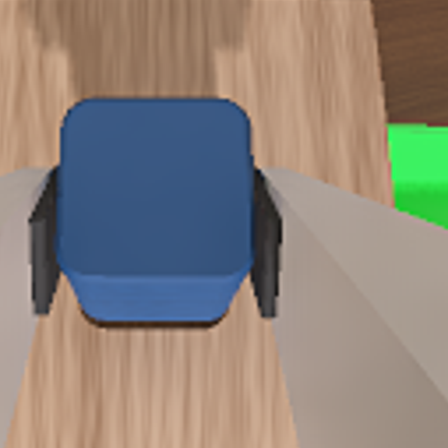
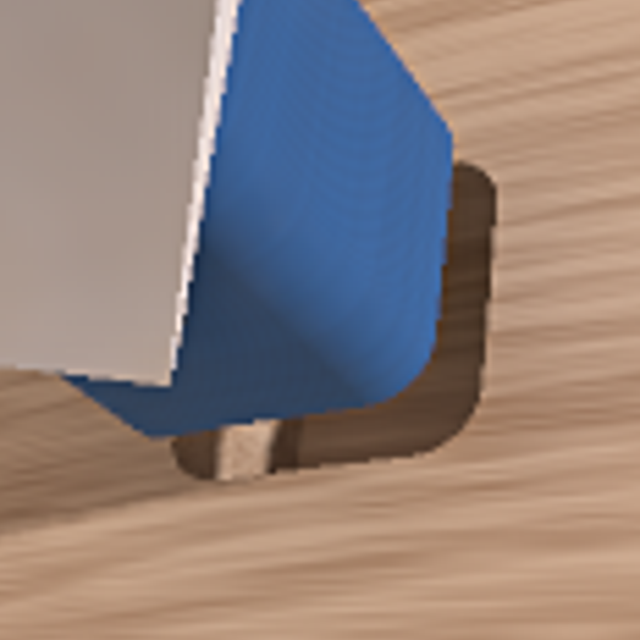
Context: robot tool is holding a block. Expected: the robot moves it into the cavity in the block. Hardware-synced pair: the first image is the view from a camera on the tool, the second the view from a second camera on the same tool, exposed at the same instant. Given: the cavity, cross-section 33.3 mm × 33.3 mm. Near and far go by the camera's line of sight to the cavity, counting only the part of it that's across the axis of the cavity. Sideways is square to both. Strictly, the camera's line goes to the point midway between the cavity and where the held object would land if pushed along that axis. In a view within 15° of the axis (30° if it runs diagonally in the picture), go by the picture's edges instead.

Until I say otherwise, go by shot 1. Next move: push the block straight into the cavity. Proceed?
Yes. It's lined up and straight, so slide it straight in.
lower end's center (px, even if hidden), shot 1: [155, 246]
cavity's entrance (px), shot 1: [154, 255]
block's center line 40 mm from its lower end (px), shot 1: [156, 187]
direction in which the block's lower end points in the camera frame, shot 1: [0.07, 0.33, 0.94]
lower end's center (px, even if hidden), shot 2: [290, 275]
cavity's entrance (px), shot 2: [330, 315]
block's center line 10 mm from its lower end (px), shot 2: [231, 215]
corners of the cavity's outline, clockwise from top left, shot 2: [216, 216], [500, 150], [476, 450], [162, 488]
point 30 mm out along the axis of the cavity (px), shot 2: [145, 129]
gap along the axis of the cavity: 7 mm
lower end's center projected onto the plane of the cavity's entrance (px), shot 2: [328, 314]
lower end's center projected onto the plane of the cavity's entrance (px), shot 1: [155, 254]
